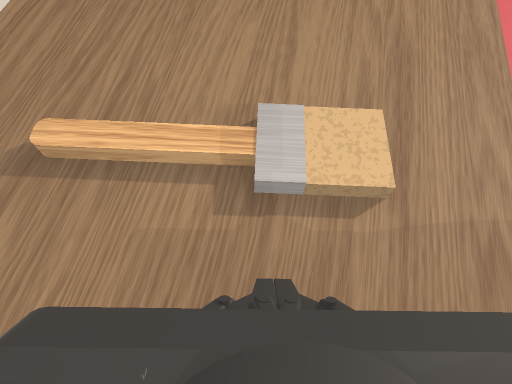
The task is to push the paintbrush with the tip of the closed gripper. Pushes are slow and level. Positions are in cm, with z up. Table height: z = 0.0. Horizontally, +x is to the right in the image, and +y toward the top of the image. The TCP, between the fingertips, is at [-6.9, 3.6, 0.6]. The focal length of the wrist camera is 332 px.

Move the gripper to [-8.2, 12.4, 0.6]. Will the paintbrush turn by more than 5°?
No
